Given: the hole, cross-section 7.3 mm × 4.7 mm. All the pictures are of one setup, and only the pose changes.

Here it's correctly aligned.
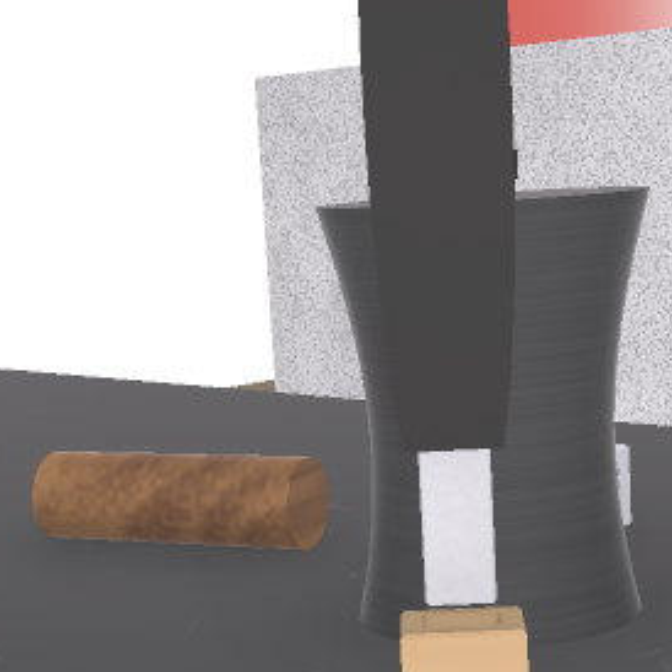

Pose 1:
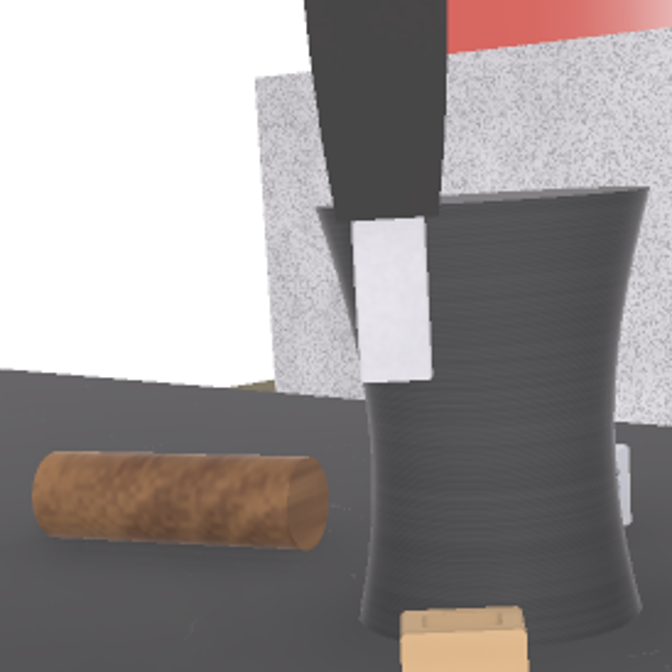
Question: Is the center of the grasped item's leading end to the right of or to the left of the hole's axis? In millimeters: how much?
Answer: 5 mm left

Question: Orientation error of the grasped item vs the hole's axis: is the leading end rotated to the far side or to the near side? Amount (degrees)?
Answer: 0 degrees

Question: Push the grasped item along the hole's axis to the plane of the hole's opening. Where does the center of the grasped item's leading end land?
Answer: (409, 622)

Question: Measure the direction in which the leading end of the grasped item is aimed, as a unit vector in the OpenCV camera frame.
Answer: [0.06, 0.98, 0.17]

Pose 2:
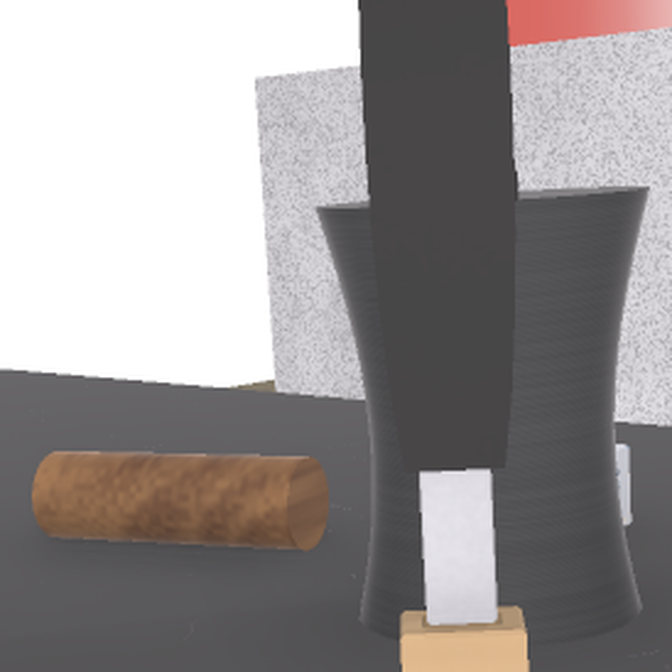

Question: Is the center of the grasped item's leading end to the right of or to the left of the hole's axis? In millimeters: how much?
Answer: 0 mm

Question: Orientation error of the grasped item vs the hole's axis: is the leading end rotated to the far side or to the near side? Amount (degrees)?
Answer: 0 degrees

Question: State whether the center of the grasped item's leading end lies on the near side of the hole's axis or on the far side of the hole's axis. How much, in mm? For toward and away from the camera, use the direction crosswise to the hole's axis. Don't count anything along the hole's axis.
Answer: 0 mm

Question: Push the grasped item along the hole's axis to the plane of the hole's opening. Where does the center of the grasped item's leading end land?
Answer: (462, 620)

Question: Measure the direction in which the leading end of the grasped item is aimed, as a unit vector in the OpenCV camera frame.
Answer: [0.06, 0.98, 0.17]

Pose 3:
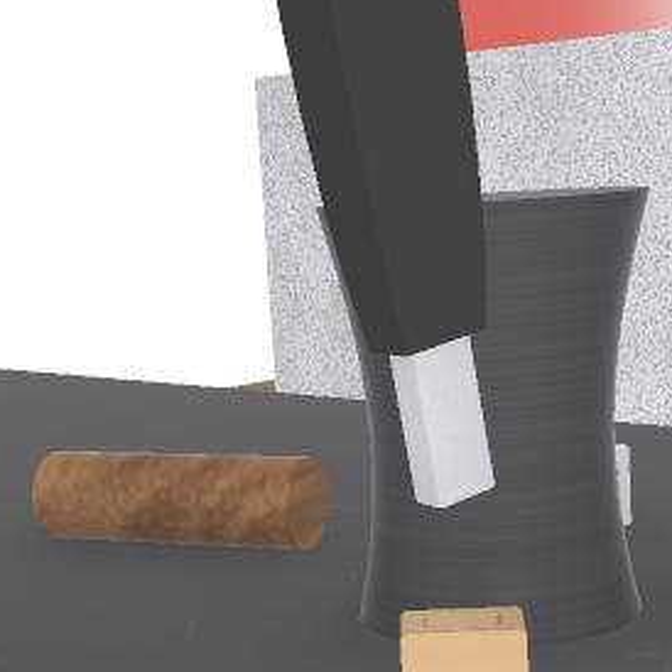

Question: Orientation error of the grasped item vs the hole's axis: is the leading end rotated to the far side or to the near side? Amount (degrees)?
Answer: 7 degrees to the far side

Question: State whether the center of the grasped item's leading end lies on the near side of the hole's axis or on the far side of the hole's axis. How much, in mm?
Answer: 2 mm to the near side

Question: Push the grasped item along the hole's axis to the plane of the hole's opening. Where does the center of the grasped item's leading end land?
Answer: (462, 626)

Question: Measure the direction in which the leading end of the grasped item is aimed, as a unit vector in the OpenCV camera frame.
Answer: [0.19, 0.94, 0.27]

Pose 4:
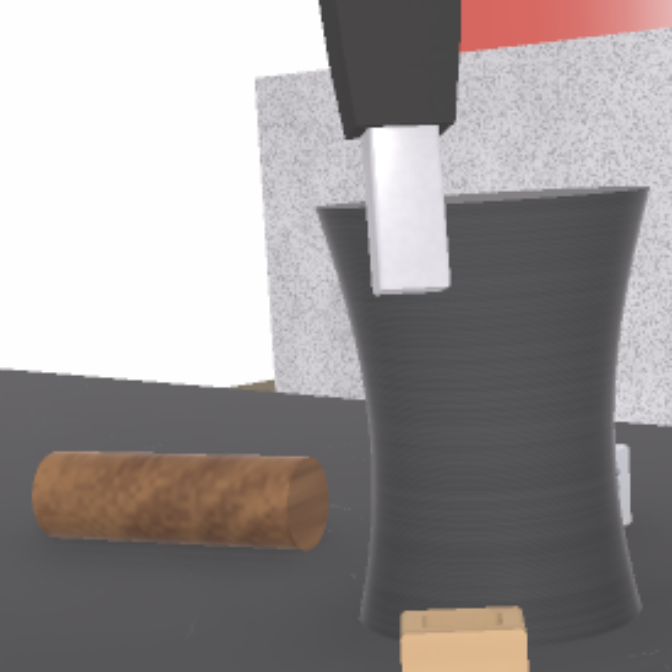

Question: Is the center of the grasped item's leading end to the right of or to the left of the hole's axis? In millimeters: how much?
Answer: 3 mm left

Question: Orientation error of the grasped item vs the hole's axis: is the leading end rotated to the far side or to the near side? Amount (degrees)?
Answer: 11 degrees to the near side

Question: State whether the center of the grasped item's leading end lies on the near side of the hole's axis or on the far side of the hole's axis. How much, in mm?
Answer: 0 mm

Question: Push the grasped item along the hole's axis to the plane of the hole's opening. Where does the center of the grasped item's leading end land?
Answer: (428, 621)

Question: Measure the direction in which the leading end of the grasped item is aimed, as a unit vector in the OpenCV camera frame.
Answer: [0.07, 1.00, -0.02]

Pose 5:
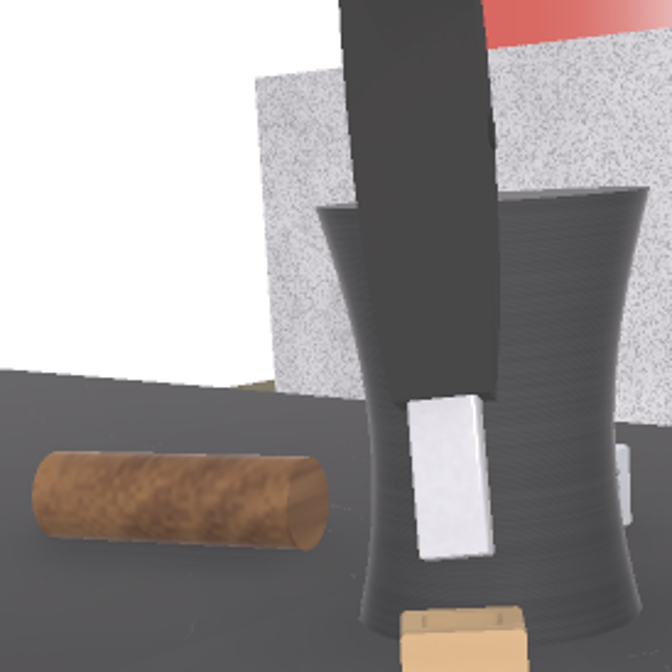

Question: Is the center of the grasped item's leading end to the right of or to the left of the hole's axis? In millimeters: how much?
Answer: 0 mm

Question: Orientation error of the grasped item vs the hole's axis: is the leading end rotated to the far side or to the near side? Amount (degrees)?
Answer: 17 degrees to the near side

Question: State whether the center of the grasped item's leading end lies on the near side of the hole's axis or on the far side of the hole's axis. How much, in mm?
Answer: 1 mm to the near side

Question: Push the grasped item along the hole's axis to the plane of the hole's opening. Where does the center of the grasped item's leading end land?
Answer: (460, 624)

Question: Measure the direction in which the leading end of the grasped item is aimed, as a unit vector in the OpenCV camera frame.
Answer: [0.07, 0.99, -0.13]

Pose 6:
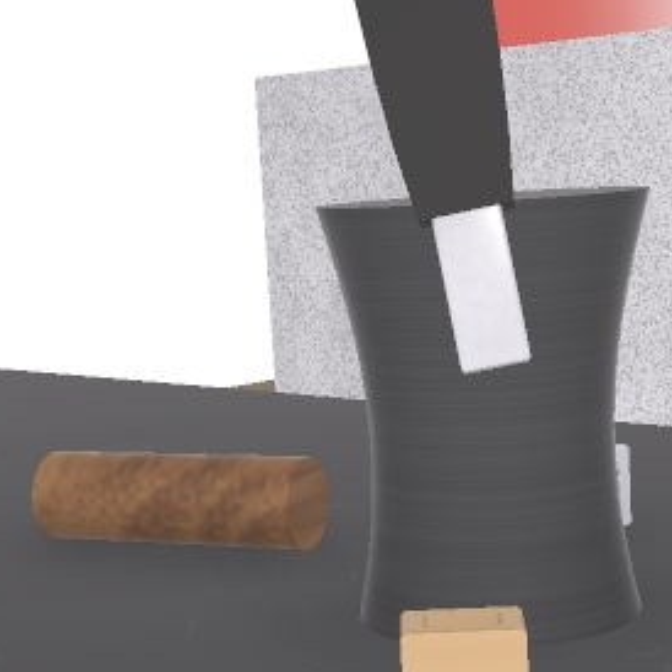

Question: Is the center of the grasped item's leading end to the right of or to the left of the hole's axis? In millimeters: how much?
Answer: 4 mm right

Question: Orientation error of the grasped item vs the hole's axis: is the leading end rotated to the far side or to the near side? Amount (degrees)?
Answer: 11 degrees to the near side

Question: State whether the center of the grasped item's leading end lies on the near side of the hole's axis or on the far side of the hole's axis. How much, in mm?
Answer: 5 mm to the far side

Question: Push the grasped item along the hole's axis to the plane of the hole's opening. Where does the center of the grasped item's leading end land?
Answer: (507, 604)

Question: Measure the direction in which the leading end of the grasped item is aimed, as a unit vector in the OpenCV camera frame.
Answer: [0.19, 0.98, -0.03]

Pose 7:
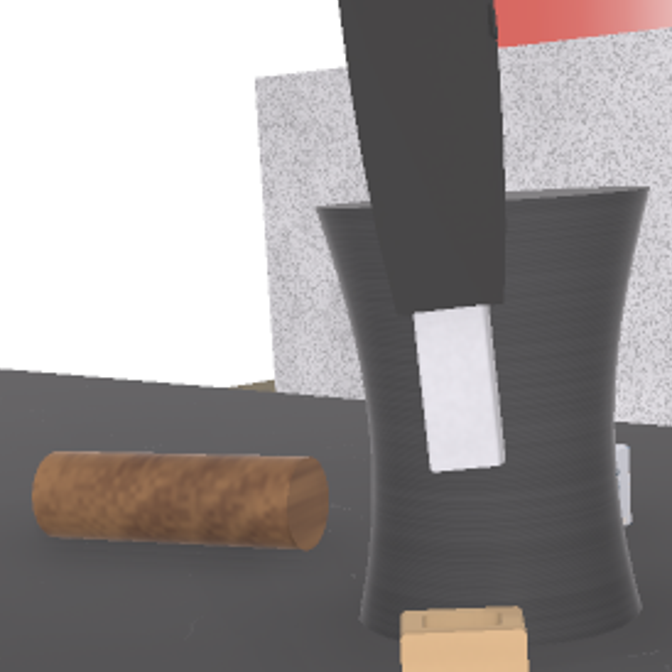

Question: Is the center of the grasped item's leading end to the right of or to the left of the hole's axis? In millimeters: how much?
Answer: 1 mm right

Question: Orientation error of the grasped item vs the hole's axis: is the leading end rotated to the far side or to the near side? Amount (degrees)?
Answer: 6 degrees to the near side

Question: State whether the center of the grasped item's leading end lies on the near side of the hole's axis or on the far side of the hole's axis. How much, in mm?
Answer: 0 mm

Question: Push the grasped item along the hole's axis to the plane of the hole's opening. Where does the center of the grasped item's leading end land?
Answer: (475, 619)

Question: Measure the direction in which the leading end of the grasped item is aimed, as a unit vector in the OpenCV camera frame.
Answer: [0.11, 0.99, 0.06]
